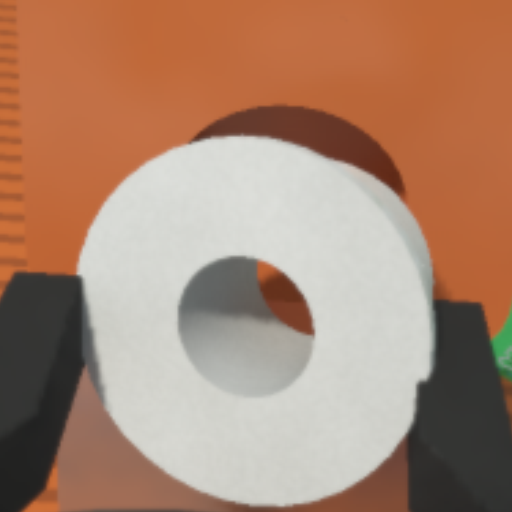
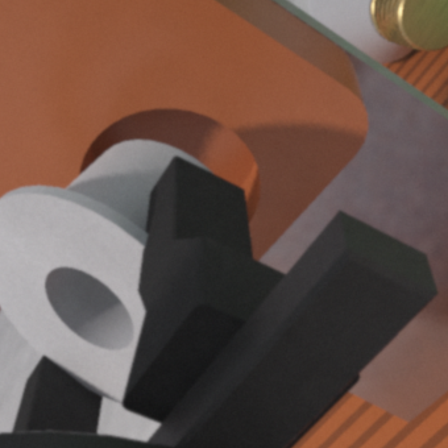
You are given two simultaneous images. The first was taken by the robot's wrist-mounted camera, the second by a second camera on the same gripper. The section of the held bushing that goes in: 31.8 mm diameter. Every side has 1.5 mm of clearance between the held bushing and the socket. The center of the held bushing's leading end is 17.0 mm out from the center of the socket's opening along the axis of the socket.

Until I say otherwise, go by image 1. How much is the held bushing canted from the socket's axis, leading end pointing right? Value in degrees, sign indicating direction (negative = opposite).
19
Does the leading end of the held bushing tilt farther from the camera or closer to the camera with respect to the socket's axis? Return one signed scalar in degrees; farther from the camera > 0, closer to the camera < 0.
22
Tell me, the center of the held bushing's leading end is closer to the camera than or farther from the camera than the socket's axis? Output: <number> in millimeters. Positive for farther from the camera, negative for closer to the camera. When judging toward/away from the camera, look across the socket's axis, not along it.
-1.8
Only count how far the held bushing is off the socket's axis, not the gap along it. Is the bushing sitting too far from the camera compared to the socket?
No
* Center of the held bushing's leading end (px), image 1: [315, 276]
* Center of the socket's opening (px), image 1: [286, 209]
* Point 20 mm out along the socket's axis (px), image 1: [276, 297]
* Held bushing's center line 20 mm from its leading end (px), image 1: [258, 317]
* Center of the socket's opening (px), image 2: [169, 188]
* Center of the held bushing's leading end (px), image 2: [169, 219]
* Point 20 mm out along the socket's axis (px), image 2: [163, 253]
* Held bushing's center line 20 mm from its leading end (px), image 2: [103, 292]
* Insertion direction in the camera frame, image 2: [0.01, -0.59, 0.81]
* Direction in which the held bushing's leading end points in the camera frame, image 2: [0.48, -0.58, 0.66]
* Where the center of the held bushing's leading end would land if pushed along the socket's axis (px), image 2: [174, 166]
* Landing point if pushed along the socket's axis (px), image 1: [321, 202]
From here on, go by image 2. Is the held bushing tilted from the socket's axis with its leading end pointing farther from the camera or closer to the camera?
Closer
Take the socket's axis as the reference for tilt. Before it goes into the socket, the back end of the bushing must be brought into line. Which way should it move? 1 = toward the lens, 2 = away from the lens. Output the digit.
1
